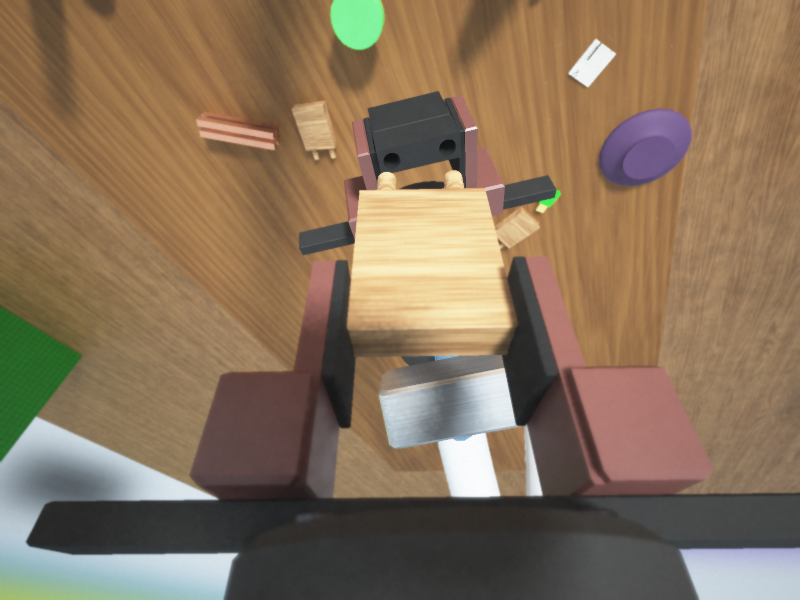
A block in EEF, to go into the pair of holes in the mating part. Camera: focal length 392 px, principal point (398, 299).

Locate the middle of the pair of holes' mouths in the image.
(419, 154)
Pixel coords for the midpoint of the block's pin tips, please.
(419, 178)
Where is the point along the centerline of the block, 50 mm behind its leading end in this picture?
(428, 302)
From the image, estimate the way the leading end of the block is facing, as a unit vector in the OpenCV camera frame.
[-0.01, -0.77, 0.63]
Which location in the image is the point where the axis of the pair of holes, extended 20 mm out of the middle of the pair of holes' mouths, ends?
(429, 184)
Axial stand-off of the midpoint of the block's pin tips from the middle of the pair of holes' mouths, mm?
22.8 mm
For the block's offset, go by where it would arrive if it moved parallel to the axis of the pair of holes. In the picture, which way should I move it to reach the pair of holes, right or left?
right
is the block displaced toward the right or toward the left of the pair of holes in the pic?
toward the left
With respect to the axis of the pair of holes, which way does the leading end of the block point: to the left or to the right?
Right
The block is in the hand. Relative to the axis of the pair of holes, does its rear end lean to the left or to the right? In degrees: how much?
Left, 8°
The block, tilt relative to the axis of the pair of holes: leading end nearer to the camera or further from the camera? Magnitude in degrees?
0°
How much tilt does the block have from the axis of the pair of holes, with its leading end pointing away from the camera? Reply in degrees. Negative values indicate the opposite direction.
0
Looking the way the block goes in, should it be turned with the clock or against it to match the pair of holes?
Against it
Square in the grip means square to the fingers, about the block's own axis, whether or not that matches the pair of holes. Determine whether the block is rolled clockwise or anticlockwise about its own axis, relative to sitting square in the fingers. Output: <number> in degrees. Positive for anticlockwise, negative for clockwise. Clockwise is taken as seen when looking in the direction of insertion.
0
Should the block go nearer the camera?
No
